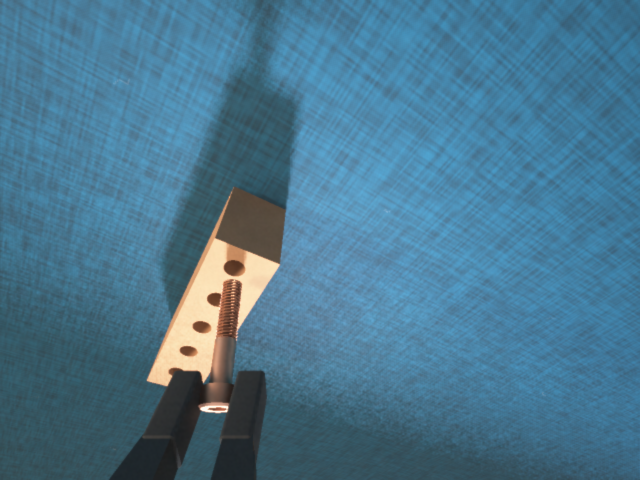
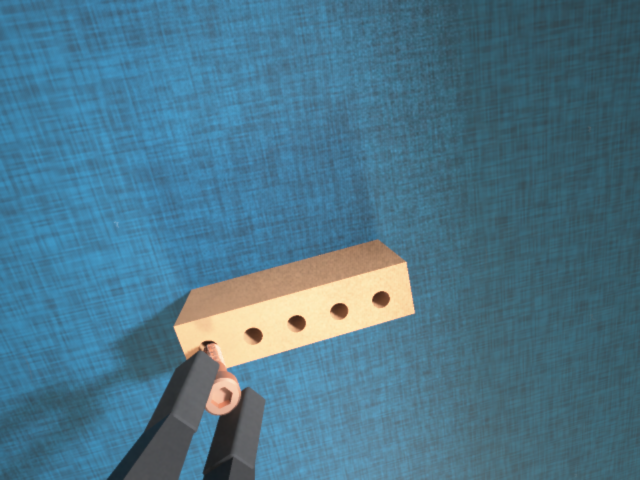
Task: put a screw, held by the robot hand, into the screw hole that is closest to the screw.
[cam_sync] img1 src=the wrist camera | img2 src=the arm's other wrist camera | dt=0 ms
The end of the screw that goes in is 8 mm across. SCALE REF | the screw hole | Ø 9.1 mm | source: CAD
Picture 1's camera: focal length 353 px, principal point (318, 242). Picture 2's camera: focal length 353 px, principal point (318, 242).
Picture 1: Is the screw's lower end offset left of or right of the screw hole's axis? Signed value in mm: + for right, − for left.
0.9

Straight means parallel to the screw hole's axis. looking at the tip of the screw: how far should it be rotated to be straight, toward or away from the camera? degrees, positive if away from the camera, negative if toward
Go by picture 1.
+16°

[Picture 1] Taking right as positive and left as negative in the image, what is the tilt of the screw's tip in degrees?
-7°

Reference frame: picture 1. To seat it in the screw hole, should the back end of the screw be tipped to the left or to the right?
left

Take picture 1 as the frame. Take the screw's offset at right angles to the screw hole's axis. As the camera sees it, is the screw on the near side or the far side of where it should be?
the far side

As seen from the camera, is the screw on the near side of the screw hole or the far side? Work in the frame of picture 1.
far
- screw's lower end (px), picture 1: (232, 283)
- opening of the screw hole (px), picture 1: (234, 268)
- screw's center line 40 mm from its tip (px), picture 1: (220, 386)
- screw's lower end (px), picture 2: (211, 351)
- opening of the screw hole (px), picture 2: (208, 349)
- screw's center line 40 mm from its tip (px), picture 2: (219, 388)
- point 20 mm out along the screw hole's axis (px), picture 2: (201, 375)
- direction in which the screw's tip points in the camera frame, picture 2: [-0.35, -0.03, 0.93]
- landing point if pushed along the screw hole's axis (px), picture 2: (213, 344)
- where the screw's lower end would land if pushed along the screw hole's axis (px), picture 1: (235, 273)
